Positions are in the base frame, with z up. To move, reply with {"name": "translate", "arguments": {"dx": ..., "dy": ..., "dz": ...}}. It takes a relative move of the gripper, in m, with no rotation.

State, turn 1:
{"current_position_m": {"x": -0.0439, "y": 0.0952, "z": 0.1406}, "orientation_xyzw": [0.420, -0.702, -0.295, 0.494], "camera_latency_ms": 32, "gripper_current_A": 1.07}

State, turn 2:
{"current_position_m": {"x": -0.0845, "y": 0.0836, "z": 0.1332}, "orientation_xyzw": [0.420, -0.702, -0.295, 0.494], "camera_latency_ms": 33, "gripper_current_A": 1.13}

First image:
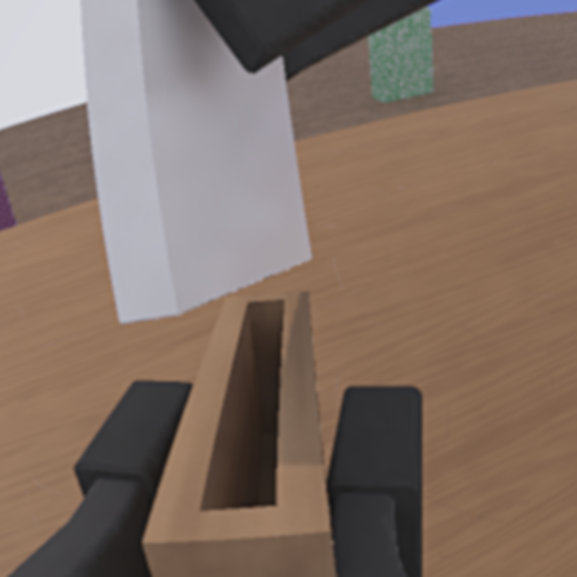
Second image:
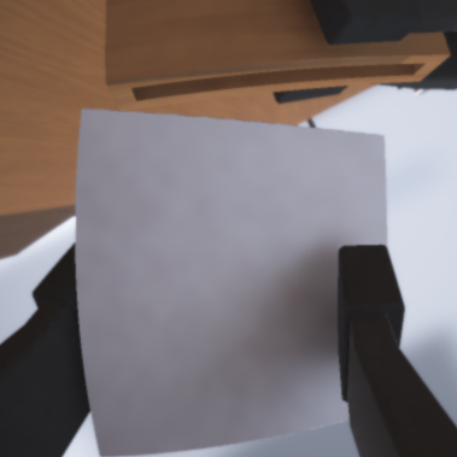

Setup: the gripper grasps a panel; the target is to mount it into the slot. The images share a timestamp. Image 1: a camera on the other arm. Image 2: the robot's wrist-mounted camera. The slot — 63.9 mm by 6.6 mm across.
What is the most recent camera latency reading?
33 ms
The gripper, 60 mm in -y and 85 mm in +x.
{"name": "translate", "arguments": {"dx": 0.0850, "dy": -0.0600, "dz": 0.0000}}
